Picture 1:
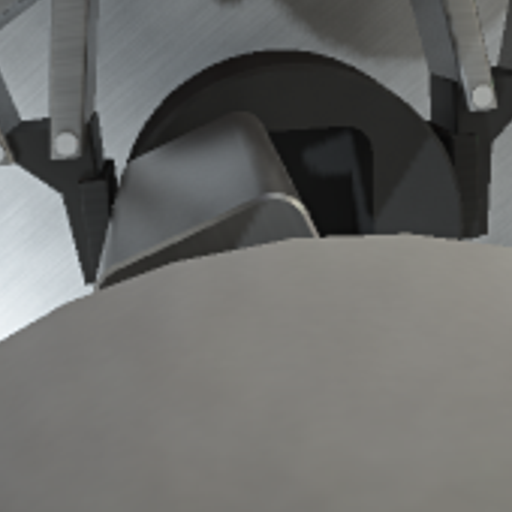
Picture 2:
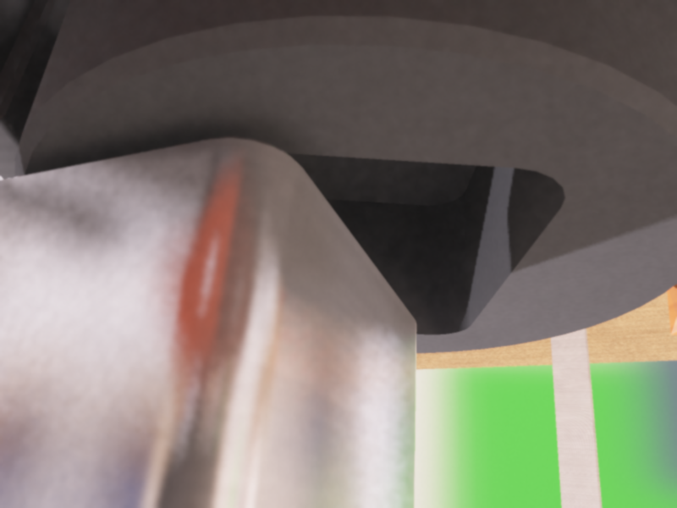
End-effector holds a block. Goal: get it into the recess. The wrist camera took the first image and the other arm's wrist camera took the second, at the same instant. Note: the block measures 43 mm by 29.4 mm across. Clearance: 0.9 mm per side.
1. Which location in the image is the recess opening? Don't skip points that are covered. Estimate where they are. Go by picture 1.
(297, 240)

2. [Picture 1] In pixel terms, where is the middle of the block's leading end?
(230, 233)

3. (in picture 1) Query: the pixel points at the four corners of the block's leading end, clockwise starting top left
(115, 171), (249, 105), (338, 291), (211, 349)

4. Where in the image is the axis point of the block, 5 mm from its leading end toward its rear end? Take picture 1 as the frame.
(231, 241)

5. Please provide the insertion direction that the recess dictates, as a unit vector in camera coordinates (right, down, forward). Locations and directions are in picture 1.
[-0.01, -0.27, 0.96]

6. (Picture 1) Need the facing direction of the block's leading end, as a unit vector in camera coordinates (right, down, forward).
[-0.01, -0.25, 0.97]

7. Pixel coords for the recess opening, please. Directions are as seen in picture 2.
(367, 272)

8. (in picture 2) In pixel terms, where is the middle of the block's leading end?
(241, 270)

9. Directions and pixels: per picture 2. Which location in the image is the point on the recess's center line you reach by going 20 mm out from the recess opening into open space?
(358, 459)

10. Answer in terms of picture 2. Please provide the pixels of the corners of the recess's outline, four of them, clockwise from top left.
(184, 146), (588, 172), (461, 337), (253, 323)

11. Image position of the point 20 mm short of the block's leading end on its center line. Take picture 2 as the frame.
(210, 471)

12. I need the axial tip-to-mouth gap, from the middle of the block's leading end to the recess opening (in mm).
2.3 mm

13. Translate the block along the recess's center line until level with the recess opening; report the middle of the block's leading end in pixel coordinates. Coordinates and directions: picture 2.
(244, 251)

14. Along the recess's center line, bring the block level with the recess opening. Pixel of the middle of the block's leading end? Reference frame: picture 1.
(229, 229)

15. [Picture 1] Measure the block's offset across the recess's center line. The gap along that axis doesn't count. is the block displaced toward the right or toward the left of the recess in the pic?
toward the left

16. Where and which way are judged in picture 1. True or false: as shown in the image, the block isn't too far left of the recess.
False

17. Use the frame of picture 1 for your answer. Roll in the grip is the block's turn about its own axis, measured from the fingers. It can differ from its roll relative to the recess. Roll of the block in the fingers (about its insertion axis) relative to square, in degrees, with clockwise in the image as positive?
-19.7°

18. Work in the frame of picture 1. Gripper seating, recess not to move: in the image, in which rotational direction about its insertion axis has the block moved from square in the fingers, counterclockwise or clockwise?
Counterclockwise

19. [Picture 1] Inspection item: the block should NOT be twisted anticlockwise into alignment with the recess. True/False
True

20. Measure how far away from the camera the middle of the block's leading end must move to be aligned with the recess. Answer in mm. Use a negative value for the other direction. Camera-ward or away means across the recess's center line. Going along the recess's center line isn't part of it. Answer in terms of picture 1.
6.6

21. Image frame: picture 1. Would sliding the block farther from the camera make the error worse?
No

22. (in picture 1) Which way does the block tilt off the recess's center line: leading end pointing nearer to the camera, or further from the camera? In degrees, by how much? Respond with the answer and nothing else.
Further, 0.9°

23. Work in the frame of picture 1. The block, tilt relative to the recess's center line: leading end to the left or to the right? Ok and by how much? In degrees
Right, 0.1°

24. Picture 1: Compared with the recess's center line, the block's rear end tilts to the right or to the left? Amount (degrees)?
Left, 0.1°
